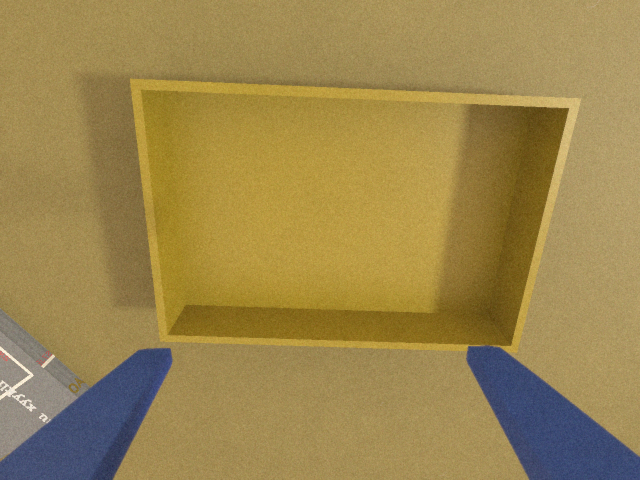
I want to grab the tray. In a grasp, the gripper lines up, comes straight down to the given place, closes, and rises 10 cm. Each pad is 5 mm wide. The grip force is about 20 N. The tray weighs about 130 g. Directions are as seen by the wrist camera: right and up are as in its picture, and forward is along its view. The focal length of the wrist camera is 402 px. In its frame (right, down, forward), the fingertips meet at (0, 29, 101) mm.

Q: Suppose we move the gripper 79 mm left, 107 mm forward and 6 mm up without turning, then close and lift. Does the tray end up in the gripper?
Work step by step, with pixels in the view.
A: Open fingertips: (94, 283) and (237, 282)
Their height above the table: 22 mm
Way in: clear.
The fingers overlap it by 12 mm from their tips.
Width at the pads: 3 mm
Once gripped, the pads press on it head-on.
Weight: about 130 g
Center of mass: (344, 217), 97 mm horizontally from the middle of where it's gripped
The pads can hold that.
Answer: Yes

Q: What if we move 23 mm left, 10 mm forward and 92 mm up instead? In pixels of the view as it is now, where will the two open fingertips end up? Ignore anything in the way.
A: (101, 9) and (369, 8)

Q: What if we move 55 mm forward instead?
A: (223, 314) and (415, 313)

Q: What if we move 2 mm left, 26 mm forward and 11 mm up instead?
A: (196, 295) and (430, 294)
